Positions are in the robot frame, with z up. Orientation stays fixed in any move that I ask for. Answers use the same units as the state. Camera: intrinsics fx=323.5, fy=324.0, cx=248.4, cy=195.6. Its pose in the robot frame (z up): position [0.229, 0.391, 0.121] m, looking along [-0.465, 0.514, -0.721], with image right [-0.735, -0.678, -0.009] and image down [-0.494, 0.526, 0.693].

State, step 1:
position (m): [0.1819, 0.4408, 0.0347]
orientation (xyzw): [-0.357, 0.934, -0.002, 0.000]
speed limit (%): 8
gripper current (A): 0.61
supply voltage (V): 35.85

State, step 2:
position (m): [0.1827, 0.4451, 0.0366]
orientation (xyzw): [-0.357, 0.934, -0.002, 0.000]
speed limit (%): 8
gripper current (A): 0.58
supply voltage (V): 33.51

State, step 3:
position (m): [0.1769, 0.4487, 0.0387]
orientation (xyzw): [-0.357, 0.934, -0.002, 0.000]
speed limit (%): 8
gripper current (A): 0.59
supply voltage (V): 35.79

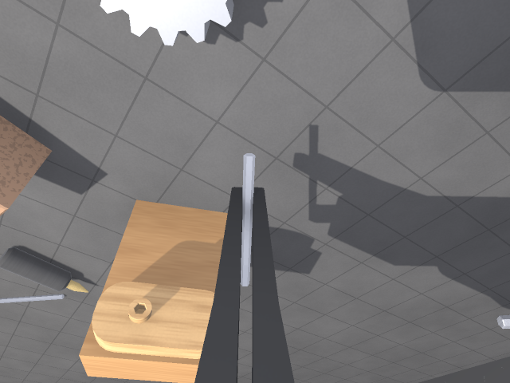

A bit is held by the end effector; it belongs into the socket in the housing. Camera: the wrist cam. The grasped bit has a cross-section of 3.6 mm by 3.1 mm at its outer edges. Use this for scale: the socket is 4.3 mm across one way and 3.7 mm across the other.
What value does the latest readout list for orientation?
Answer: [-0.357, 0.934, -0.002, 0.000]
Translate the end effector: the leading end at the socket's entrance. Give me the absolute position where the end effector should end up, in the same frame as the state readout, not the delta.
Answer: [0.2052, 0.4740, 0.0494]
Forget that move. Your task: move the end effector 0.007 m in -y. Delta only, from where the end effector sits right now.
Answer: [0.0000, -0.0070, 0.0000]
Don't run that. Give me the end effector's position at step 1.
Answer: [0.1819, 0.4408, 0.0347]
